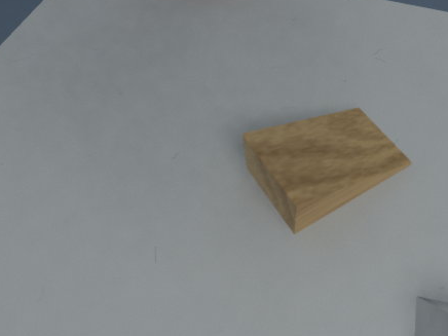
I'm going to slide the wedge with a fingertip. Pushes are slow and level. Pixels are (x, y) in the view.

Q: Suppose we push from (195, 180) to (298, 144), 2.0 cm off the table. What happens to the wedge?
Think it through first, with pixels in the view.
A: In the view, it goes mostly right.
The center of mass is at (314, 165). Projected to the push's height, it's at (315, 157).
The push's line passes above the center of mass.
Pushing right, above the center of mass, turns it clockwise.
Answer: It slides, and turns clockwise by about 25° (seen from above).
